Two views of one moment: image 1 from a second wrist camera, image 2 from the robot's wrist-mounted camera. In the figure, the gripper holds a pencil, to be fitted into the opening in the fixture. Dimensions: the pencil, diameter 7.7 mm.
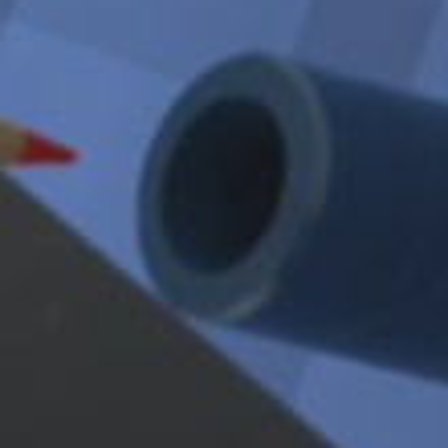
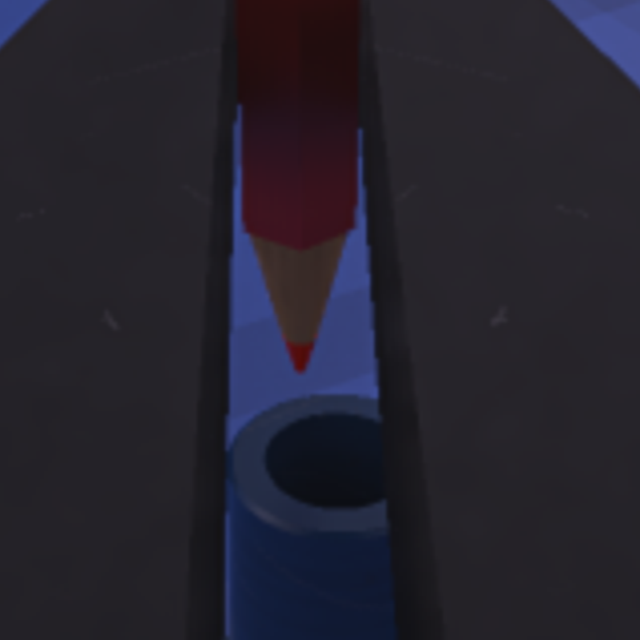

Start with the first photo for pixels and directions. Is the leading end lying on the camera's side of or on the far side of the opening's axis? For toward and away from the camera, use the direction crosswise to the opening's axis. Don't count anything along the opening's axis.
Far side
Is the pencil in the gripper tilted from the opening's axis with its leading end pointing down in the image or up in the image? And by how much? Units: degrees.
4° up
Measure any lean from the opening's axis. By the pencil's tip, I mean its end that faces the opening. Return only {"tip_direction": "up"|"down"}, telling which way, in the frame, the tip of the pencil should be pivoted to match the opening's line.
{"tip_direction": "down"}
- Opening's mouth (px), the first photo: (221,184)
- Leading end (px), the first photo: (72,157)
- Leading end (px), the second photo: (300,369)
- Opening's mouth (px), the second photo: (338,459)
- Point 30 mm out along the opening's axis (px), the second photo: (353,85)
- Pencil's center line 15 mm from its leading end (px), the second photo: (298,198)
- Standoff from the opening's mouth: 6.1 mm
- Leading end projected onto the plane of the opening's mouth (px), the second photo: (299,433)
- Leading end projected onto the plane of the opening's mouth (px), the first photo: (176,184)
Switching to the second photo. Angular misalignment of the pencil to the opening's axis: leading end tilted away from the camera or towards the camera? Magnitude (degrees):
4° away
